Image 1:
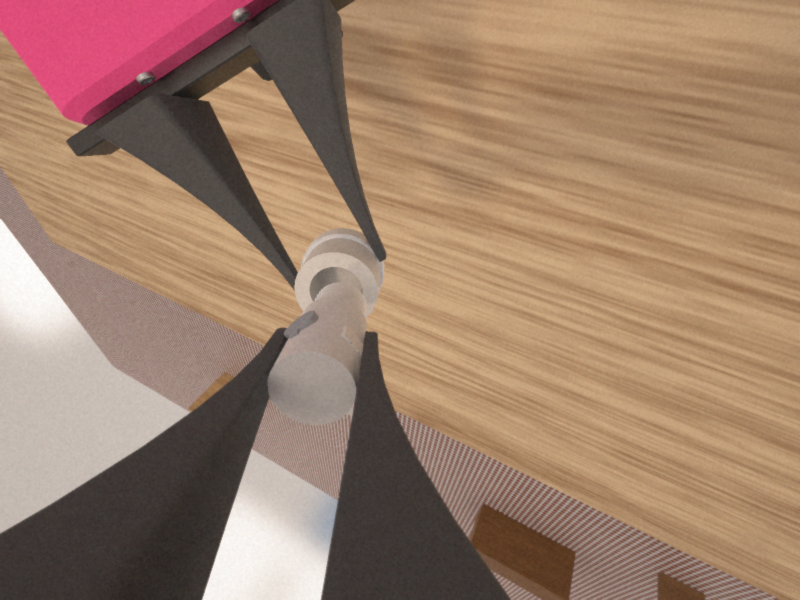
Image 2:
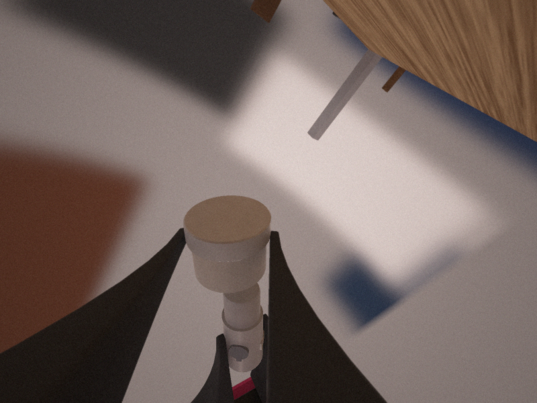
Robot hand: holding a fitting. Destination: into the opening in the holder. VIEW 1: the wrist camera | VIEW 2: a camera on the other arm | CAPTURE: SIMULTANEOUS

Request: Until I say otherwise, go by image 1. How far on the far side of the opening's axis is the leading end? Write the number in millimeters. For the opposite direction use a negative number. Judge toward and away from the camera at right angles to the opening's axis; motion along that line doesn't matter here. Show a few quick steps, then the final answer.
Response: Image 1: leading end at (341, 305), opening at (336, 291)
Image 2: leading end at (241, 289), opening at (230, 265)
Let g be the gap along the axis, d the offset away from image 1's camera, and s the offset to the right in image 1
s ≈ 2.9 mm
In image 1 it looks 3.7 mm out along the axis: 0.45 g + 0.89 d - 0.02 s = 3.7
In image 2 it looks 10.5 mm out along the axis: 0.73 g - 0.56 d - 0.39 s = 10.5
Solving: g = 13.8 mm, d = -2.8 mm
Final answer: -2.8
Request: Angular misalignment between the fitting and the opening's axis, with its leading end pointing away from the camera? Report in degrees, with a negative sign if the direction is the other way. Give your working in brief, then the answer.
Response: If it were straight, the fitting would be seen about 28° from end-on
It's seen about 26° from end-on
Its tail end leans 28 - 26 = 2° towards the camera, so its leading end points away from the camera
Final answer: 2
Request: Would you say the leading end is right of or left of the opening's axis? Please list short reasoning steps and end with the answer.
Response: Leading end at (341, 305), opening at (336, 291)
Gap along the axis ≈ 13.7 mm
Pushed straight in, it lands at (346, 287)
Its miss has a component of 8.6 px right
Scale that way ≈ 2.92 px/mm
Offset = 8.6 / 2.92 = 2.9 mm
Final answer: Right
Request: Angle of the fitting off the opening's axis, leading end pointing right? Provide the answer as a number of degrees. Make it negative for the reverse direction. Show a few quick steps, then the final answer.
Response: Leading end at (341, 305)
30 mm back along its center line: (323, 357)
If it were straight, that would be at (325, 362)
The difference has a component of 3.4 px left
At about 4.15 px/mm, that's 3.4 / 4.15 = 0.8 mm
Its tail end leans asin(0.8 / 30) = 2° that way, so its leading end points right
Final answer: 2
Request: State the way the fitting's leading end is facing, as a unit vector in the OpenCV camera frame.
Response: [0.02, -0.38, 0.93]
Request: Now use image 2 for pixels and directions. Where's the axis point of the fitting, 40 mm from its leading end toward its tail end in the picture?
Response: (243, 349)
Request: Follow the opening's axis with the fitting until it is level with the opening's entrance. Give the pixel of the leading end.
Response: (240, 264)
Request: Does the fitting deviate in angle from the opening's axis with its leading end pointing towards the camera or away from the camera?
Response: Away
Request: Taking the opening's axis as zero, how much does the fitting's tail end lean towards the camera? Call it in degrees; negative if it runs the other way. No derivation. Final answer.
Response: 3
